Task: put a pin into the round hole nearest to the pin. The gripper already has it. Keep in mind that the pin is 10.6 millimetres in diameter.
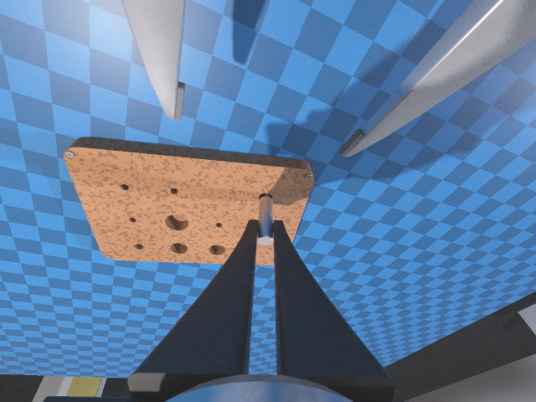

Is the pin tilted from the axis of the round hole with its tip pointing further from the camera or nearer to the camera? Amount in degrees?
nearer, 1°
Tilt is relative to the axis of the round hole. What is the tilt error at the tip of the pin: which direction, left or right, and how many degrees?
Right, 5°
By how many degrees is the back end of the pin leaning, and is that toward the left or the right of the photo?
5°, toward the left.
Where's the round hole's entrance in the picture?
(265, 198)
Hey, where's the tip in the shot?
(266, 200)
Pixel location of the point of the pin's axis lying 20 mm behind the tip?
(265, 220)
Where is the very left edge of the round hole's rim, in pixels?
(258, 198)
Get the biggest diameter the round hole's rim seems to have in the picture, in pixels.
14 px
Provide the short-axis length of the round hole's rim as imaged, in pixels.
10 px
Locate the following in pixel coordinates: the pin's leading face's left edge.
(260, 201)
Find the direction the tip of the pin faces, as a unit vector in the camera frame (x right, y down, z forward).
[0.01, -0.69, 0.72]
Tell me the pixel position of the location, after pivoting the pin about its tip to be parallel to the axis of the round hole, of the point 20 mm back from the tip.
(268, 219)
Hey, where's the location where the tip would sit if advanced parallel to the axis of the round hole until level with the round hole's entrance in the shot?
(265, 197)
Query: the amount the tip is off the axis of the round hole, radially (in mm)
0.7 mm
